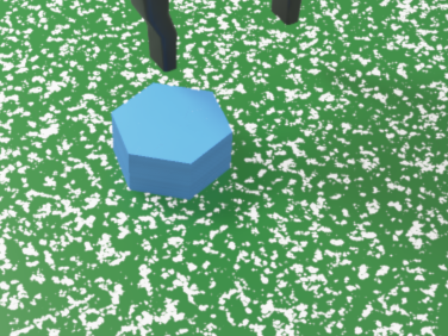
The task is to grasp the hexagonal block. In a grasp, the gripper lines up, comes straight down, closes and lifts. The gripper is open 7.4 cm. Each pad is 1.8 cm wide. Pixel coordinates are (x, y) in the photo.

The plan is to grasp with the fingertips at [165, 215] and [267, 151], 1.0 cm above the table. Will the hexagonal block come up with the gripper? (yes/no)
no
